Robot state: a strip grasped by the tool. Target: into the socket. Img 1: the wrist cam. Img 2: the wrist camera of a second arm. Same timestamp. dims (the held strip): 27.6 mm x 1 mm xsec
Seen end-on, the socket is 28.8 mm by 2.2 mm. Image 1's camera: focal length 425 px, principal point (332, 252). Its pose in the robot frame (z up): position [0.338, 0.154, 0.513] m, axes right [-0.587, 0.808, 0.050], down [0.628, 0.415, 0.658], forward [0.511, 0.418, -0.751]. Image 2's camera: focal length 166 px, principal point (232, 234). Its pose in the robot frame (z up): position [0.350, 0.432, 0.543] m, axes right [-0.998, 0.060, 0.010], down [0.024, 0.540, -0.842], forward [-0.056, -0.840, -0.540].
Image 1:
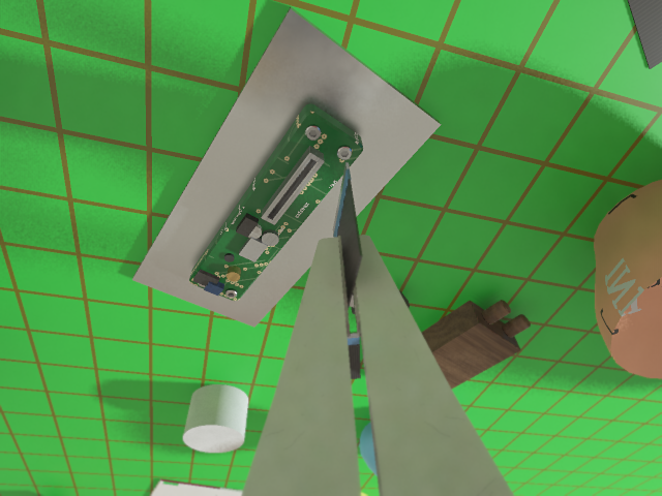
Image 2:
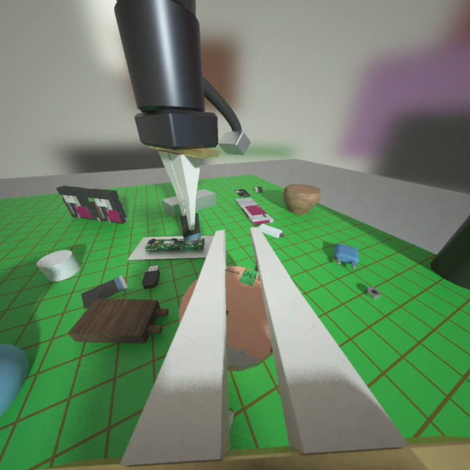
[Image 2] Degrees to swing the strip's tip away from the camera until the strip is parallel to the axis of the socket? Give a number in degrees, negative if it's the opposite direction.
0
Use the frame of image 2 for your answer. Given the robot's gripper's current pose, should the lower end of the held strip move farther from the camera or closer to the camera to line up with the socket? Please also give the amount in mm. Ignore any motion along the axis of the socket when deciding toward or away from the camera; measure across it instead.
Farther, 15 mm
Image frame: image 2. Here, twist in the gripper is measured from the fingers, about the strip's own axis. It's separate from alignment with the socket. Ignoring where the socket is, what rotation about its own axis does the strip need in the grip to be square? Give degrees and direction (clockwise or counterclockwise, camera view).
13° counterclockwise
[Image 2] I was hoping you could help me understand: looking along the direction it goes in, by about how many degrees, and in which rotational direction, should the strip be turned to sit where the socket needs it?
27° clockwise
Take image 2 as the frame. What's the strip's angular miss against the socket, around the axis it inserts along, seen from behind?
27 degrees counterclockwise
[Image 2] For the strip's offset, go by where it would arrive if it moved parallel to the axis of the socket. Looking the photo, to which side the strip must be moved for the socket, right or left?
Left
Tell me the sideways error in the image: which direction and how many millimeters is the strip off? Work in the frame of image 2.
Right, 7 mm
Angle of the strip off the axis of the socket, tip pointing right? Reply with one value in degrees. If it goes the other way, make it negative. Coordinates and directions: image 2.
0
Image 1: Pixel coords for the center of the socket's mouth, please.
(291, 191)
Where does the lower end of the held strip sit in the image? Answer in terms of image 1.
(340, 198)
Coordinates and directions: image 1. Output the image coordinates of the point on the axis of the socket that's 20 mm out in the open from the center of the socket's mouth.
(289, 225)
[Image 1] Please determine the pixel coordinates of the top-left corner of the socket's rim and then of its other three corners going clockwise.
(311, 159), (316, 162), (272, 219), (267, 216)
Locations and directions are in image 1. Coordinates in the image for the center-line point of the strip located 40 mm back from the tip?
(349, 280)
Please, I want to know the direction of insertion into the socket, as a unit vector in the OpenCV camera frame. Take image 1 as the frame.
[-0.05, -0.66, 0.75]
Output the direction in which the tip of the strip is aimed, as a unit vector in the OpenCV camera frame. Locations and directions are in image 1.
[-0.05, -0.66, 0.75]
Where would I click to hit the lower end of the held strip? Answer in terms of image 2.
(192, 240)
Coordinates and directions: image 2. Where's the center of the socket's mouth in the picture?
(187, 239)
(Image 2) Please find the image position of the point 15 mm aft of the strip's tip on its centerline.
(191, 232)
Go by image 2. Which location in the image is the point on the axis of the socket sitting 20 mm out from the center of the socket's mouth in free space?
(186, 229)
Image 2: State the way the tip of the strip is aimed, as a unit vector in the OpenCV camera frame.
[-0.01, 0.84, 0.54]
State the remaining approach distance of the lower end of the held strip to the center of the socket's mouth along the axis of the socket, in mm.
7 mm
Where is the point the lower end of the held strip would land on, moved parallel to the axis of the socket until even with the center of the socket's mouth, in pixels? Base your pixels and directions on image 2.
(193, 243)
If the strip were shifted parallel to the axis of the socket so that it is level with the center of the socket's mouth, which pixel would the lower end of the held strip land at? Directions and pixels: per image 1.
(338, 187)
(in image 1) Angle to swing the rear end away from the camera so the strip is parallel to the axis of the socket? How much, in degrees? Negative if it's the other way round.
0
